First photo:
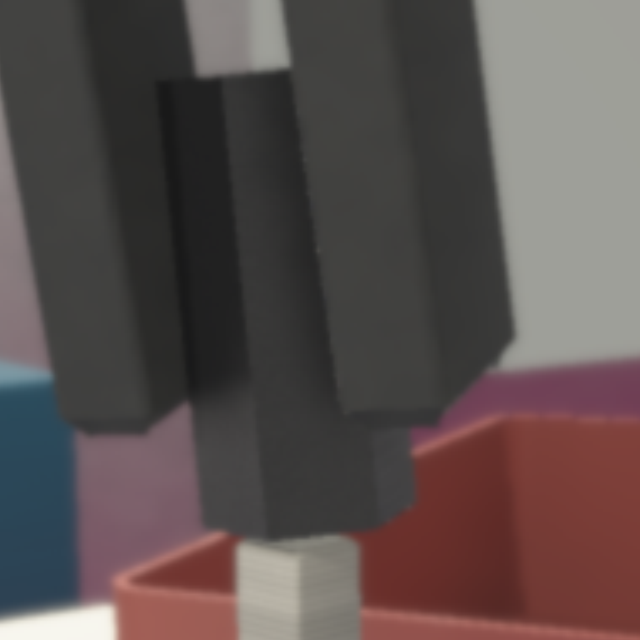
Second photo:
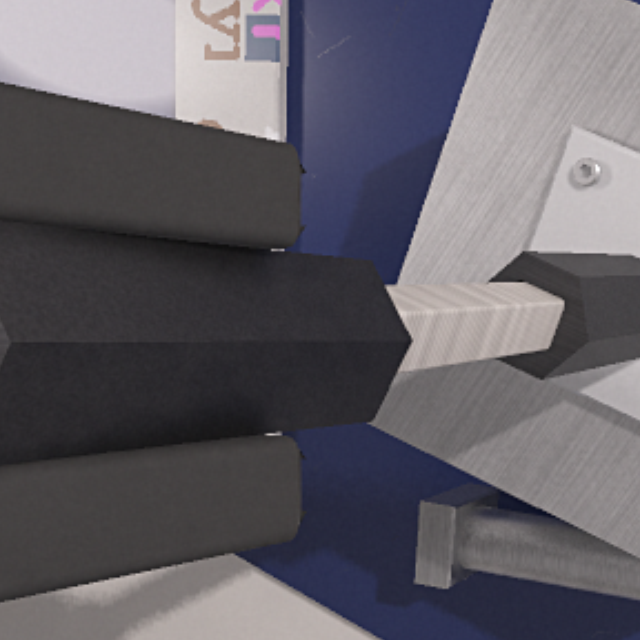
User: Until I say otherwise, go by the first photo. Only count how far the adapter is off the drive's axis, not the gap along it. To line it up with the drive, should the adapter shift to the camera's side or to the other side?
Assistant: the camera's side

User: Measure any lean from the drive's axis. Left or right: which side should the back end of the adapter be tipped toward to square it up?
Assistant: Right

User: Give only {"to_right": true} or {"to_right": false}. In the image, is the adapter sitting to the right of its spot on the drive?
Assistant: {"to_right": true}
